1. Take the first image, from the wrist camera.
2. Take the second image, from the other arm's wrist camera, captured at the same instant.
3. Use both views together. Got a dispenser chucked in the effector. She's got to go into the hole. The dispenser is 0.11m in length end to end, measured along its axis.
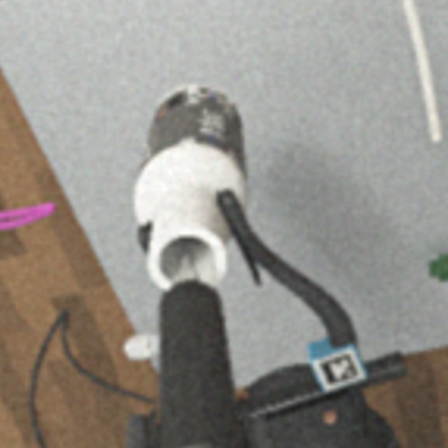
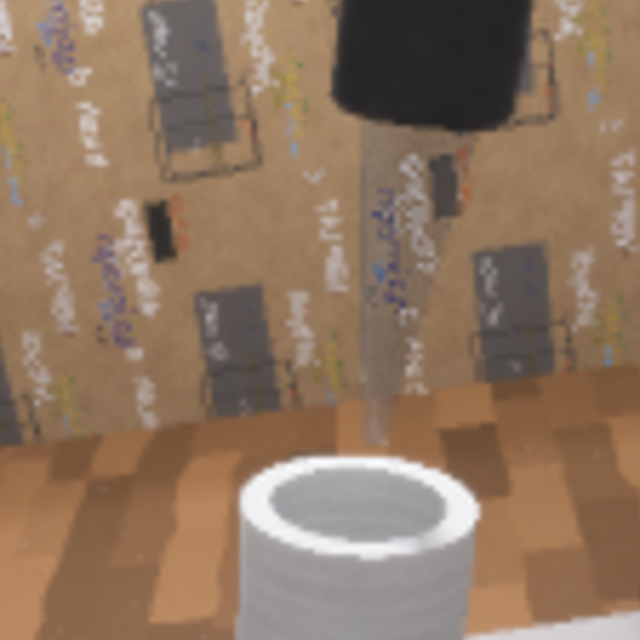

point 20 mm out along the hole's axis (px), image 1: (185,291)
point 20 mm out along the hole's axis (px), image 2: (370,317)
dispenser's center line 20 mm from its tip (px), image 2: (400,253)
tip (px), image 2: (373,442)
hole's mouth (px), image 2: (358,502)
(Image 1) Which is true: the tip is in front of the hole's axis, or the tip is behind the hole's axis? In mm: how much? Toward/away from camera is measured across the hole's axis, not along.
3.6 mm in front
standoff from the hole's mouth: 5.4 mm
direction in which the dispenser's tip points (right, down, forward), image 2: [-0.08, 0.89, 0.44]
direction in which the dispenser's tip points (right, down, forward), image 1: [0.05, -0.49, 0.87]
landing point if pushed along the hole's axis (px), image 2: (370,489)
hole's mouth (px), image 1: (187,261)
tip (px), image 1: (187,258)
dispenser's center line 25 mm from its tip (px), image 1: (189,293)
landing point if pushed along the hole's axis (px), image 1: (187,251)
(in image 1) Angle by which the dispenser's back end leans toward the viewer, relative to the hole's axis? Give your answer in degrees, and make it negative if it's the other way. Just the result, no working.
3
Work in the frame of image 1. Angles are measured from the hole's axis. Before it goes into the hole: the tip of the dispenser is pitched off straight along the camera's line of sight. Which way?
Away from the lens
